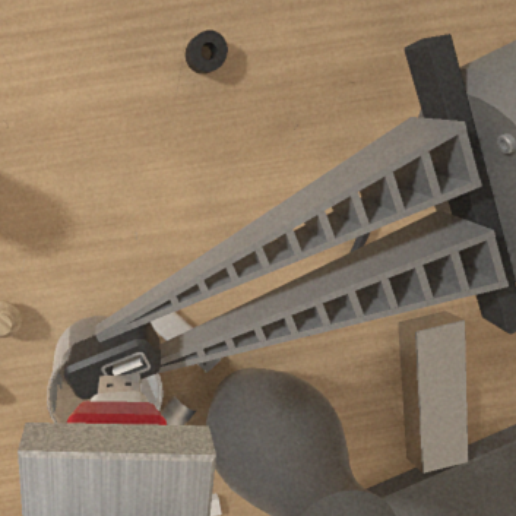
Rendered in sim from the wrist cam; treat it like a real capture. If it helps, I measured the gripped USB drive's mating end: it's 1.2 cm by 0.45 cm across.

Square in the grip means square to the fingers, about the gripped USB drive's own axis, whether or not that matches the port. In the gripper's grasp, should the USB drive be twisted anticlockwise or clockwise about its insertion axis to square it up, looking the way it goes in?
Clockwise

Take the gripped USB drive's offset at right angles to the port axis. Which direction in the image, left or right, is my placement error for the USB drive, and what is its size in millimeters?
Left, 1.2 mm

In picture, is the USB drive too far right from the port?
No

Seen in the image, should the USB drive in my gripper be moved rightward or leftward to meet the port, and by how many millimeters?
Rightward, 1.2 mm

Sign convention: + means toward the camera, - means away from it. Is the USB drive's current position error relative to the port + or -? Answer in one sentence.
The error is -.

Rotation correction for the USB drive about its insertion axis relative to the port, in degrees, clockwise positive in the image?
-21

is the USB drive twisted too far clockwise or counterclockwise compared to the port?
clockwise
